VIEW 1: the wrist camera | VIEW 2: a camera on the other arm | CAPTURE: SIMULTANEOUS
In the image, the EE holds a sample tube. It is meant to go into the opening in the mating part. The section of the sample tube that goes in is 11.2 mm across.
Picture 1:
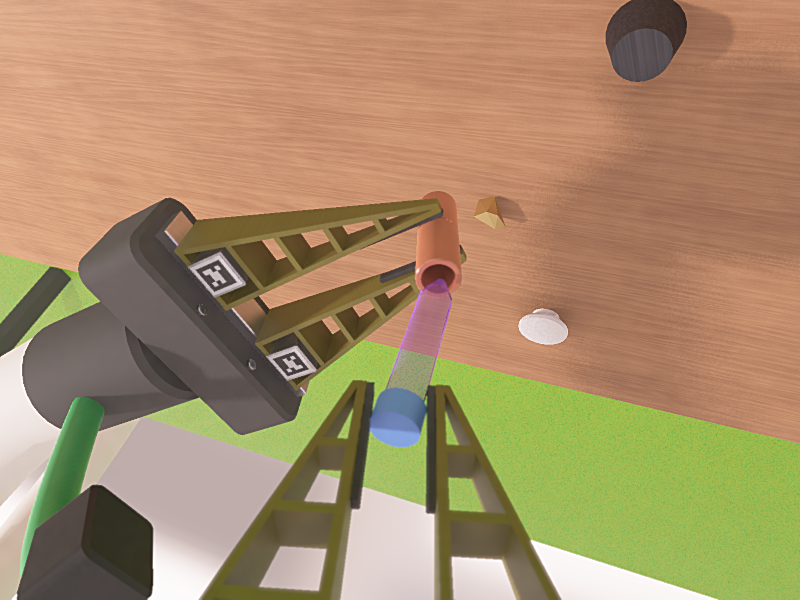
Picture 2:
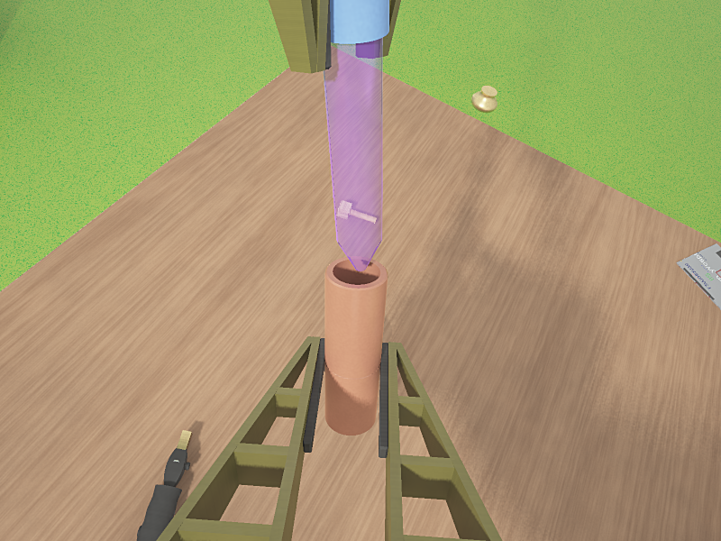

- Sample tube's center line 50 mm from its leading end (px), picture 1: [407, 386]
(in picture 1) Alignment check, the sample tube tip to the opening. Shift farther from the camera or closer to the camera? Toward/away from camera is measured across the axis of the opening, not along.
Closer
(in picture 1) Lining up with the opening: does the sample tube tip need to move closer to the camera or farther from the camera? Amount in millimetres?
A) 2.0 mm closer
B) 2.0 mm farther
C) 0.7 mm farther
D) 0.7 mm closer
D
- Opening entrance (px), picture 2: [356, 271]
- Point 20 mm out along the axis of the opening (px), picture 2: [359, 199]
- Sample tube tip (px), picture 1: [441, 282]
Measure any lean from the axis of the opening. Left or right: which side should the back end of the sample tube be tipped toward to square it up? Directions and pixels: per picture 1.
Right
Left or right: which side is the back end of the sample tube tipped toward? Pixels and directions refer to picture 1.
Left
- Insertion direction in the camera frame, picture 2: [-0.04, 0.85, 0.53]
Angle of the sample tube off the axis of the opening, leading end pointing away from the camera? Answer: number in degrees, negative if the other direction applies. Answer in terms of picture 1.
-1
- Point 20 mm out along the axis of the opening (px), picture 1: [439, 314]
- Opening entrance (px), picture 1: [438, 279]
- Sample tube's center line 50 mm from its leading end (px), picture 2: [352, 71]
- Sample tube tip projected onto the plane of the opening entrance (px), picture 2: [360, 270]
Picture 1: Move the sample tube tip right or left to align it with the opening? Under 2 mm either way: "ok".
ok
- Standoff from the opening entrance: 0.9 mm
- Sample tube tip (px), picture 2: [360, 267]
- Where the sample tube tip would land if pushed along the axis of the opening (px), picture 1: [441, 280]
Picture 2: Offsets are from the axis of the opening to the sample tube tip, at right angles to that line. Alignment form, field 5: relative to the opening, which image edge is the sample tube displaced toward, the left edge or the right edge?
Right edge
